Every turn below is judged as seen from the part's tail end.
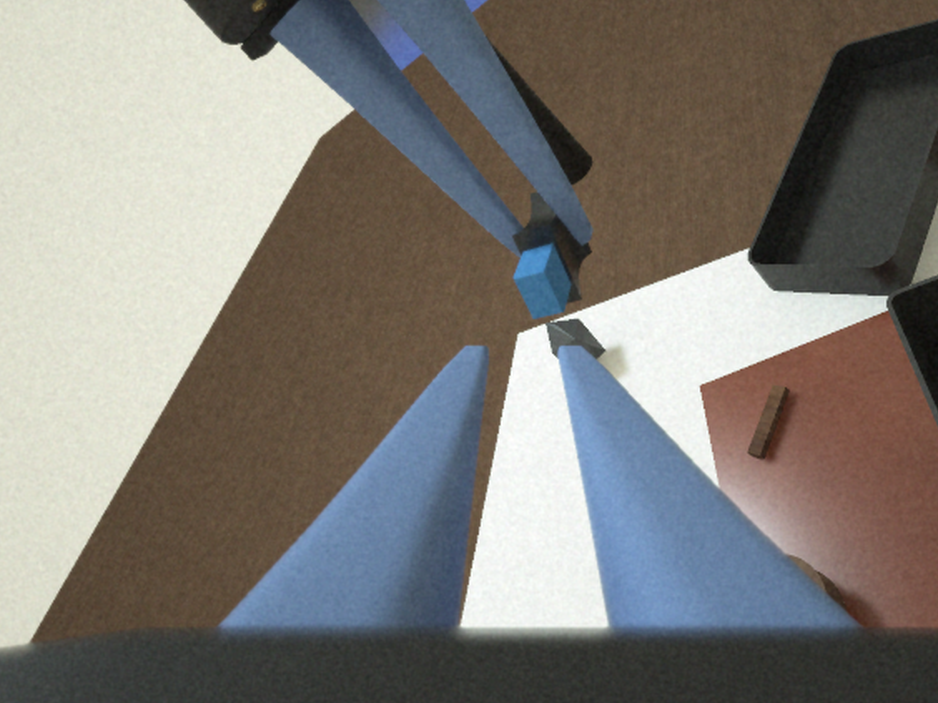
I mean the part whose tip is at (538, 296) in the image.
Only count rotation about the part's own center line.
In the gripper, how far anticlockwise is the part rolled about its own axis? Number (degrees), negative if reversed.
15
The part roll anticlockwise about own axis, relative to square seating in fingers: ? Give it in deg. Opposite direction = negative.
15
